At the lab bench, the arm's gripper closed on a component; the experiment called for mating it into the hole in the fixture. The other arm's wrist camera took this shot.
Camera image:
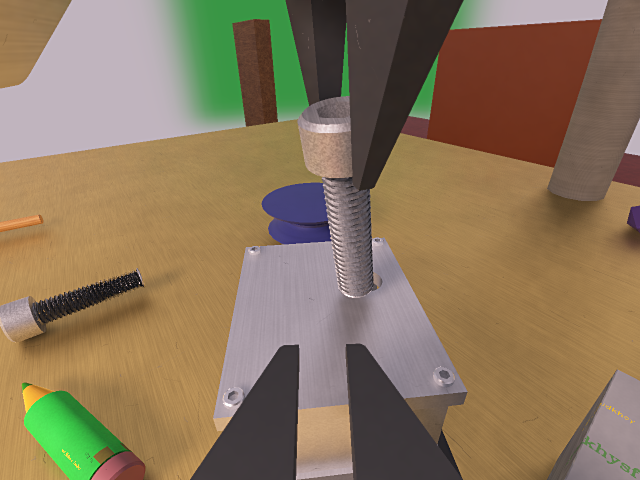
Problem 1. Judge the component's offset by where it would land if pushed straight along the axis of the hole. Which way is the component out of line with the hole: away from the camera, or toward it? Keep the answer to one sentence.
It is out of line toward the camera.
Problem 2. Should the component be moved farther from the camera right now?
Yes
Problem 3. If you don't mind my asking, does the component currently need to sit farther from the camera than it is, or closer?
farther
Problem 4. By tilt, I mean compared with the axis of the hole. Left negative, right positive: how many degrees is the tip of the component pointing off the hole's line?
5°
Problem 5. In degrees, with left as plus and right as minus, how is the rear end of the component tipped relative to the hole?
+5°
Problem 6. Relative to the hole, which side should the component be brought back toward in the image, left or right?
Right
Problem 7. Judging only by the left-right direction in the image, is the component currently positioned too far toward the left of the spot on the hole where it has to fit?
Yes
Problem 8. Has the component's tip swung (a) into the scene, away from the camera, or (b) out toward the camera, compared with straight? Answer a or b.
a
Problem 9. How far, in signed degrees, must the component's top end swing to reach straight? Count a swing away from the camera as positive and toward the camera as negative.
+11°
